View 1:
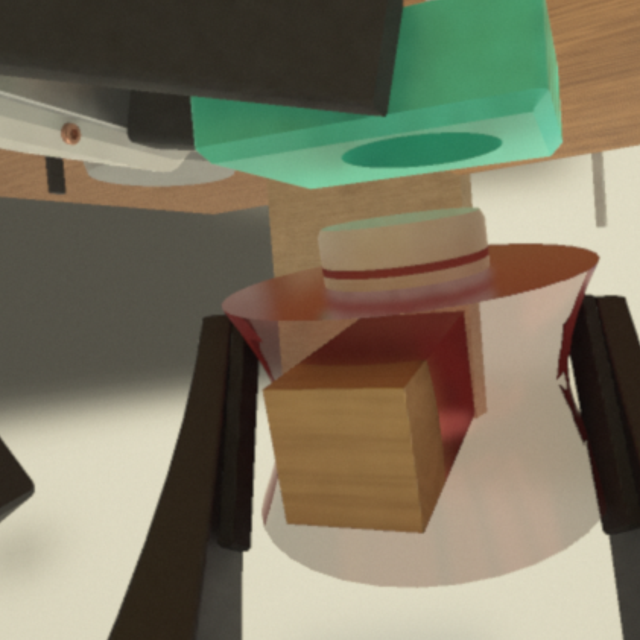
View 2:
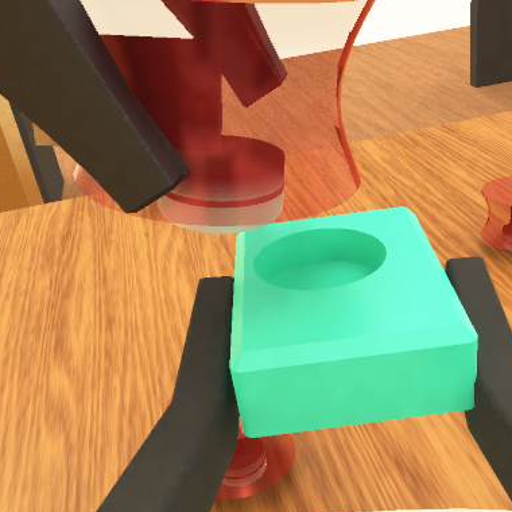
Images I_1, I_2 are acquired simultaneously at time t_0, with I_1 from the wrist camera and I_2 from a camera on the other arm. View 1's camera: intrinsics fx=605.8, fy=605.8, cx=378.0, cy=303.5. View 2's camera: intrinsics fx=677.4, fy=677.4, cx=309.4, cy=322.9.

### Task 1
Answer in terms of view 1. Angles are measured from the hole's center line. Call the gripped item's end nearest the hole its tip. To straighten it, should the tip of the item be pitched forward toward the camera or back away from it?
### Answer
The tip should be pitched back away from the camera.
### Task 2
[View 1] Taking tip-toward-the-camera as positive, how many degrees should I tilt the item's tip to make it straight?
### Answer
-9 degrees
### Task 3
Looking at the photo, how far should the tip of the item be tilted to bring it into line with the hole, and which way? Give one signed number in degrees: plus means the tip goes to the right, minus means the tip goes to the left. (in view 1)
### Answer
3°
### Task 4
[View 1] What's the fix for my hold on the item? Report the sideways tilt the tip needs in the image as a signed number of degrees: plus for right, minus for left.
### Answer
3°
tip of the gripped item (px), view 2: [221, 209]
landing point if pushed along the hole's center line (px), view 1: [392, 130]
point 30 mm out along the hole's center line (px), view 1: [434, 334]
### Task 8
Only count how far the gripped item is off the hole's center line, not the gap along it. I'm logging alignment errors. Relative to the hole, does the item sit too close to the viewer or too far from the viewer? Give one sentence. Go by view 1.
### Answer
It sits too close to the viewer.
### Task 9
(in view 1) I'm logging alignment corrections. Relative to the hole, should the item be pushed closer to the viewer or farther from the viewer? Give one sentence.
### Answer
It should be pushed farther from the viewer.
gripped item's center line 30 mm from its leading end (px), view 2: [219, 38]
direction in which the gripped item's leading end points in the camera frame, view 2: [-0.06, 0.85, 0.52]
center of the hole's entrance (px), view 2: [319, 256]
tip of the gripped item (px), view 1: [399, 218]
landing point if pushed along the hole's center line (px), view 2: [232, 266]
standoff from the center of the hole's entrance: 12.0 mm
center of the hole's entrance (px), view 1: [421, 152]
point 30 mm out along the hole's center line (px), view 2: [302, 101]
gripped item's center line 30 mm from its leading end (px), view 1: [425, 422]
